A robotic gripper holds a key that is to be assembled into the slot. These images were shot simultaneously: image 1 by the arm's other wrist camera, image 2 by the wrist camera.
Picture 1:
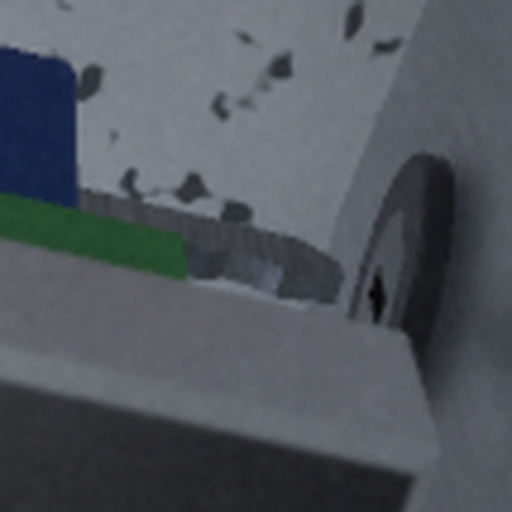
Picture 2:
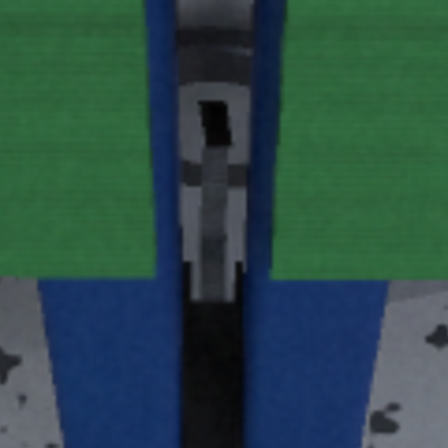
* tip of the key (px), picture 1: (338, 283)
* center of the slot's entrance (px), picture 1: (378, 297)
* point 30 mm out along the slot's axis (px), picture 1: (4, 179)
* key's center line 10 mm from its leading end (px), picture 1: (212, 254)
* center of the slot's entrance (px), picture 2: (216, 124)
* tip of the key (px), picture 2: (214, 154)
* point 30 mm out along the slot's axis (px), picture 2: (201, 417)
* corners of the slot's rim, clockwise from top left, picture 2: (198, 100), (226, 100), (233, 147), (206, 148)
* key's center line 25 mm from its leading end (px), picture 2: (212, 386)
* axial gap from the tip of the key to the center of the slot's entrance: 3.2 mm
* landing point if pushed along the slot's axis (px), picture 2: (215, 124)
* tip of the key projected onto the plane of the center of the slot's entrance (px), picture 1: (378, 296)
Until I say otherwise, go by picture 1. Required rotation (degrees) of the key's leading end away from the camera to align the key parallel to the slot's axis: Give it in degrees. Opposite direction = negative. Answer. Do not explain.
-4
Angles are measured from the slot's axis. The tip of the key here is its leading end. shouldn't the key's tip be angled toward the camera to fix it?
yes
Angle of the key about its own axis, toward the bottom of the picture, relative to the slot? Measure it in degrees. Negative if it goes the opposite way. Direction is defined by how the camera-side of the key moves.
6
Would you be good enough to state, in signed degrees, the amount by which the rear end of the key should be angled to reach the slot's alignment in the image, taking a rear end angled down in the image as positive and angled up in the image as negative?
-4°
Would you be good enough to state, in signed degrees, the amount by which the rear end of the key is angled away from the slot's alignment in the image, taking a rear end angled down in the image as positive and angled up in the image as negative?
+4°
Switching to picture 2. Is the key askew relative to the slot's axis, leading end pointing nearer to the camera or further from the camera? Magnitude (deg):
further, 5°
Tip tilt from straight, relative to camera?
5° away from the camera.
